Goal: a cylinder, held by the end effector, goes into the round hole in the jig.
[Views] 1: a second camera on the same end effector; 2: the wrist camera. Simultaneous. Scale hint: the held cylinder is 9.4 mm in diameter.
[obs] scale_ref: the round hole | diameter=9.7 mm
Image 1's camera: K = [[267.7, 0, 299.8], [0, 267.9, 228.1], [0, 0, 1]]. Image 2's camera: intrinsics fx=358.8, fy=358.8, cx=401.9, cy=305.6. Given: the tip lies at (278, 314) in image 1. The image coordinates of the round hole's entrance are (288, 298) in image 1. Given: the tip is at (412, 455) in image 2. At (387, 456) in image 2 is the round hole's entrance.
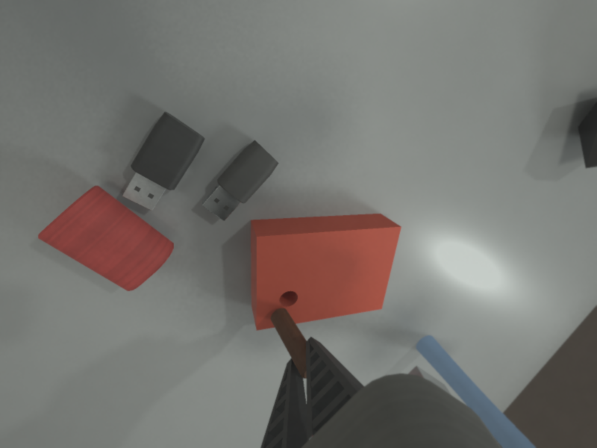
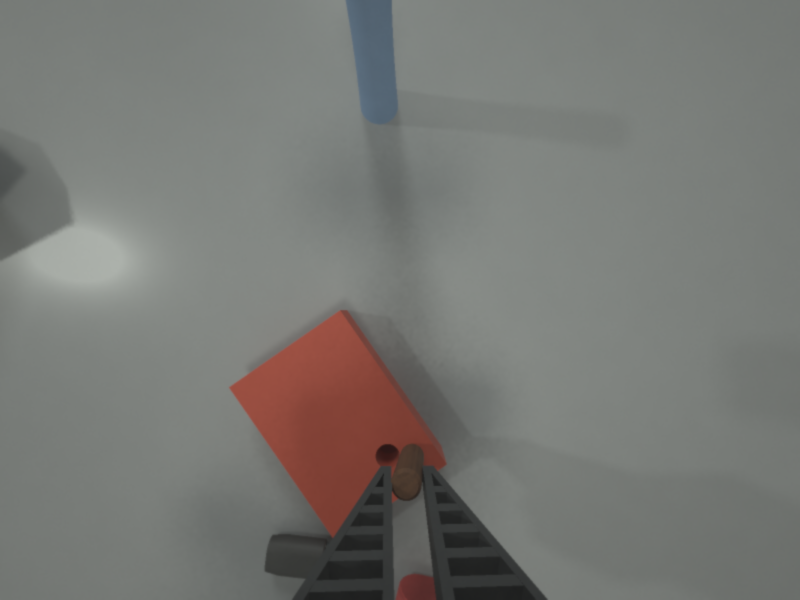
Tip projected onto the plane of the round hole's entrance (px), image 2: (412, 454)
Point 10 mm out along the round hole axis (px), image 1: (294, 312)
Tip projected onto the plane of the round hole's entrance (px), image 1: (278, 313)
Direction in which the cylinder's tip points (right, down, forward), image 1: [-0.45, -0.40, 0.80]
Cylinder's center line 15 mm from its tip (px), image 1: (291, 335)
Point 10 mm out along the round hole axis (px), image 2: (386, 467)
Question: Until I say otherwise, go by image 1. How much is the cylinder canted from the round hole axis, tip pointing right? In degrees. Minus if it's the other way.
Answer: -9.3
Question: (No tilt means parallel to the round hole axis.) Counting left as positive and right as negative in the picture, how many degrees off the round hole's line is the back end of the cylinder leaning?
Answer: -9.3°
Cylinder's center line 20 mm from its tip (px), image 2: (409, 470)
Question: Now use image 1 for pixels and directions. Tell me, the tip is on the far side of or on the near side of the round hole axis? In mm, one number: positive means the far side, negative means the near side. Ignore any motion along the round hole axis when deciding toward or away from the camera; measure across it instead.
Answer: +6.3
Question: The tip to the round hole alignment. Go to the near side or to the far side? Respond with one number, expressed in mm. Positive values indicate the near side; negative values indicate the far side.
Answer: +6.3
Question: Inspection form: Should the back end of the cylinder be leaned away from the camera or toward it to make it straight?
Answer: The back end should be leaned 3.8° toward the camera.
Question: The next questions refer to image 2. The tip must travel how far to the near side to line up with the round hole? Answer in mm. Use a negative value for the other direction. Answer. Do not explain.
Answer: -0.5
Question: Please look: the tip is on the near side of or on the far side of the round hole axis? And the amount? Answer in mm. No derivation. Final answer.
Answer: 0.5 mm to the near side
